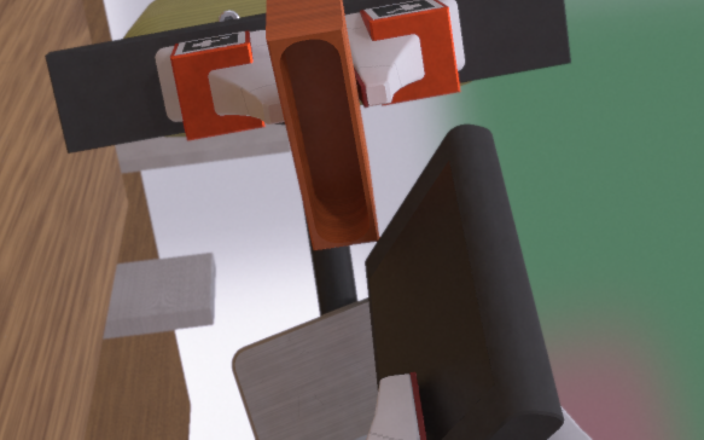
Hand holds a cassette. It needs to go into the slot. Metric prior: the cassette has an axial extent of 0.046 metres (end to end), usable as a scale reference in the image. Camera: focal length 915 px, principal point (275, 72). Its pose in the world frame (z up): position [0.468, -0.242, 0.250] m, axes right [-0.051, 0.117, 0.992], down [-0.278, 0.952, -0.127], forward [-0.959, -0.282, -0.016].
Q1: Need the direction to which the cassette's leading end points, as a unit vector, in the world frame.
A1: [-0.50, -0.86, 0.06]
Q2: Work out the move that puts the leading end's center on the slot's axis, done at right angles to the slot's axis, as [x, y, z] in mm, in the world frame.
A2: [6.7, -7.1, -15.1]
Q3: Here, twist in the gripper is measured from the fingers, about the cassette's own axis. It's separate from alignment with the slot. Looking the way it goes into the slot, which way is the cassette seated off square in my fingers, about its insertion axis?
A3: Clockwise
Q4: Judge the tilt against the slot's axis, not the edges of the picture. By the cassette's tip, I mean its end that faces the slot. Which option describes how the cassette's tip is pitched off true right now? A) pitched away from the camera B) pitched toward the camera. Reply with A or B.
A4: B
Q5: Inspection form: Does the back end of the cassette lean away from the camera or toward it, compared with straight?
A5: The back end leans 11° away from the camera.
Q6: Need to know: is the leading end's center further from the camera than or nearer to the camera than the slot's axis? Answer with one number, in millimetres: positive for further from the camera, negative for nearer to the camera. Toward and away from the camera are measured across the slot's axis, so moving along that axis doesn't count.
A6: 11
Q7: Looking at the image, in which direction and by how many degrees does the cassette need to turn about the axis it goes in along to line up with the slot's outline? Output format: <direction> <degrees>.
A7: counterclockwise 28
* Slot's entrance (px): (327, 148)
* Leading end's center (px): (423, 203)
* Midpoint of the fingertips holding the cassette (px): (455, 376)
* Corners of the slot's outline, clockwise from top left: (275, 45), (336, 35), (372, 238), (319, 245)
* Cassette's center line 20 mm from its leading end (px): (441, 308)
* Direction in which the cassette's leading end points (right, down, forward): [-0.02, -0.69, 0.72]
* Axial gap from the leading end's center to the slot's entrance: 5 mm
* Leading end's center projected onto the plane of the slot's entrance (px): (420, 185)
